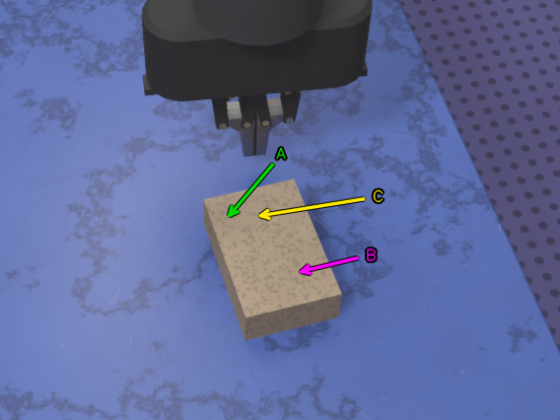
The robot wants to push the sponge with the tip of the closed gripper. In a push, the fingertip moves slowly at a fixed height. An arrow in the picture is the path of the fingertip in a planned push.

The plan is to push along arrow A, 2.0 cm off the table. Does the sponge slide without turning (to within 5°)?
No
